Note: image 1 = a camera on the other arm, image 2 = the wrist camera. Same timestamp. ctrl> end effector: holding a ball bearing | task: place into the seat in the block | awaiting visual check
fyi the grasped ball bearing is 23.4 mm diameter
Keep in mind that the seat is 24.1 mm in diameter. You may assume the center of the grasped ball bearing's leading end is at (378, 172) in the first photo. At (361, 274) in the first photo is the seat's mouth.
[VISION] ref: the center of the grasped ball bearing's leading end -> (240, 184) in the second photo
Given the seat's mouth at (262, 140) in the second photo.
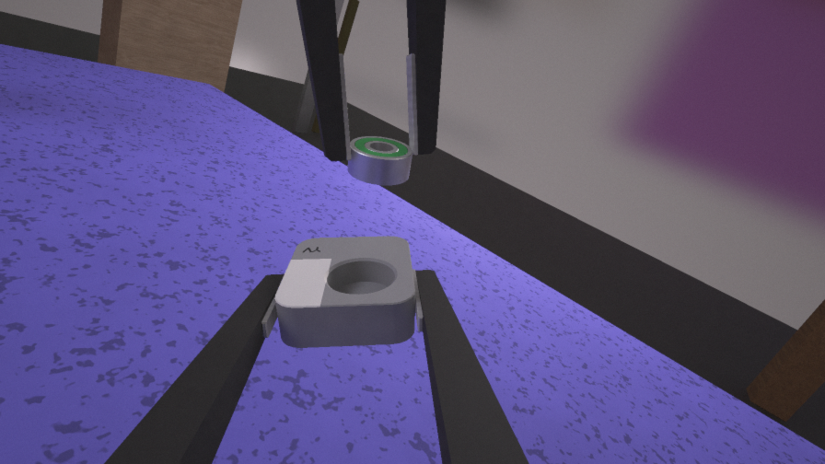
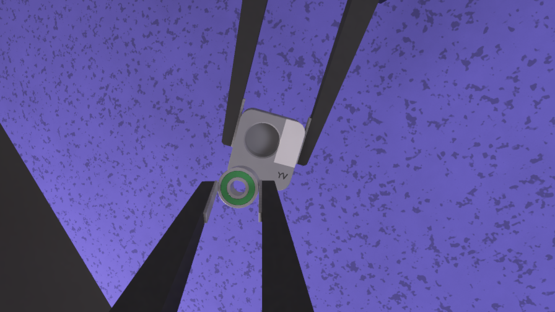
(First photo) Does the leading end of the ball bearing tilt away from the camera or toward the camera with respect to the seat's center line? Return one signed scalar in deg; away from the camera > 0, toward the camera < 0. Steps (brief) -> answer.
If it were straight, the ball bearing would be seen about 74° from end-on
It's seen about 67° from end-on
Its rear end leans 74 - 67 = 7° toward the camera, so its leading end points away from the camera
Answer: 7
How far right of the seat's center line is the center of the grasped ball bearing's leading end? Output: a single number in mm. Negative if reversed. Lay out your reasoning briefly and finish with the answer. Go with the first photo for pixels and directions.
Leading end at (378, 172), seat at (361, 274)
Gap along the axis ≈ 30.6 mm
Pushed straight in, it lands at (380, 244)
Its miss has a component of 20.7 px right
Scale that way ≈ 2.62 px/mm
Offset = 20.7 / 2.62 = 7.9 mm
Answer: 7.9
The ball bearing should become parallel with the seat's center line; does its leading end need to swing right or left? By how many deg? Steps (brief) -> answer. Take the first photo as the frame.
Leading end at (378, 172)
10 mm back along its center line: (381, 147)
If it were straight, that would be at (377, 145)
The difference has a component of 3.6 px right
At about 2.72 px/mm, that's 3.6 / 2.72 = 1.3 mm
Its rear end leans asin(1.3 / 10) = 7° that way, so its leading end points left
Answer: 7° right
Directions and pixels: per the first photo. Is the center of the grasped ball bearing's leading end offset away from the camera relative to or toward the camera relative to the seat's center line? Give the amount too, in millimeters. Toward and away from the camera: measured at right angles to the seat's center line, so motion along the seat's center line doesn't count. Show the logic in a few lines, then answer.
Leading end at (378, 172), seat at (361, 274)
Gap along the axis ≈ 30.6 mm
Pushed straight in, it lands at (380, 244)
Its miss has a component of 28.6 px away from the camera
Scale that way ≈ 1.21 px/mm
Offset = 28.6 / 1.21 = 23.6 mm
Answer: 23.6 mm away
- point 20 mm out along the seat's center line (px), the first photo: (358, 222)
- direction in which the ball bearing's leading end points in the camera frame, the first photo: [-0.15, 0.85, 0.50]
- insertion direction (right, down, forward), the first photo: [0.00, 0.91, 0.41]
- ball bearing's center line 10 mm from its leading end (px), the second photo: (237, 188)
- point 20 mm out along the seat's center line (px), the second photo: (262, 146)
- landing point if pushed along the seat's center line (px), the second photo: (244, 170)
